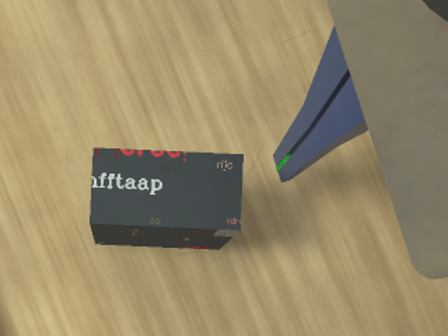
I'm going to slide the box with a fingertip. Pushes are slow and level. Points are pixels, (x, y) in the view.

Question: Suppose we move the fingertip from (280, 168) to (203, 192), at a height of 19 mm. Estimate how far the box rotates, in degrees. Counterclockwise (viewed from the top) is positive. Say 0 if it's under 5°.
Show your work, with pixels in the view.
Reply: In the view, it goes mostly left.
The center of mass is at (162, 203). Projected to the push's height, it's at (161, 207).
The push's line passes through the center of mass.
Pushing left, through the center of mass, slides it with almost no turn.
Answer: 0
